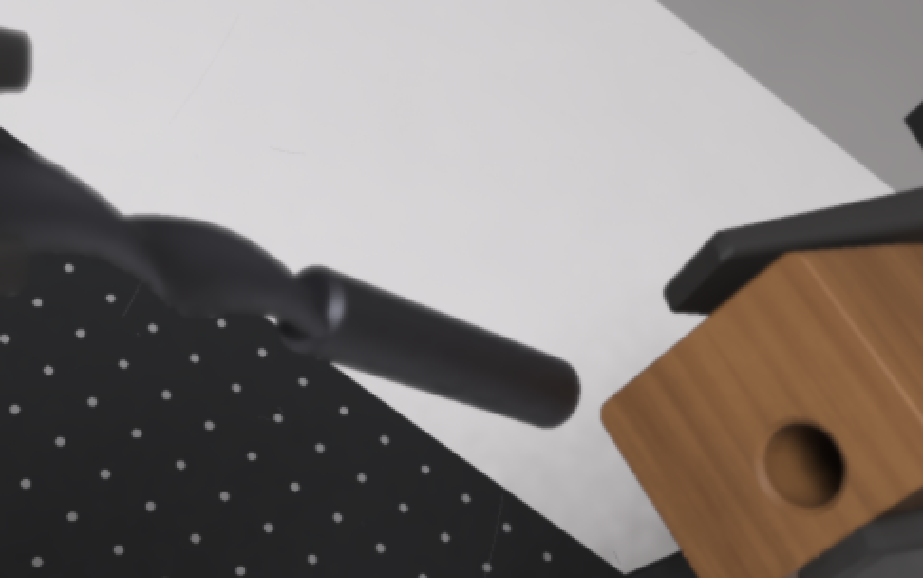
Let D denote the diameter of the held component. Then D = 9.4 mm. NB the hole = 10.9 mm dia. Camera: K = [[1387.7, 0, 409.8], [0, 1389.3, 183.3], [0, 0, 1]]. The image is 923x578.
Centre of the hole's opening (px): (800, 466)
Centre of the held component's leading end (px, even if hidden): (553, 394)
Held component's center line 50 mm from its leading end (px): (300, 305)
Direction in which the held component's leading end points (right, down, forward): [0.60, 0.30, 0.74]
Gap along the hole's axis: 17.0 mm
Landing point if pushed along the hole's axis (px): (622, 380)
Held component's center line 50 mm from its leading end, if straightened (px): (278, 447)

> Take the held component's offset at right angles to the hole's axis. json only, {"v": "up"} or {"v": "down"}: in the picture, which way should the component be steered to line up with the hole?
{"v": "down"}

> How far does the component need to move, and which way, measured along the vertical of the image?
16.7 mm toward the bottom

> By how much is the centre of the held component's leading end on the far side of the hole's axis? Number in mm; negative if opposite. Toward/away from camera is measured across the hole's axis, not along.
+22.1

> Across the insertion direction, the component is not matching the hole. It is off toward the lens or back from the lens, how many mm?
Back from the lens, 22.1 mm.

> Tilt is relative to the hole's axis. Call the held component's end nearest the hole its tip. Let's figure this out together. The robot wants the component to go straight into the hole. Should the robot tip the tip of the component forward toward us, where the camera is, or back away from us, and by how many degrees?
Forward toward us, 7 degrees.

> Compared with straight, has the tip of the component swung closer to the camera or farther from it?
farther

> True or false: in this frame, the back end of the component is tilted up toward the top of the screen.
True

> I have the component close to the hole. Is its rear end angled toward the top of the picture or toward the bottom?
Top
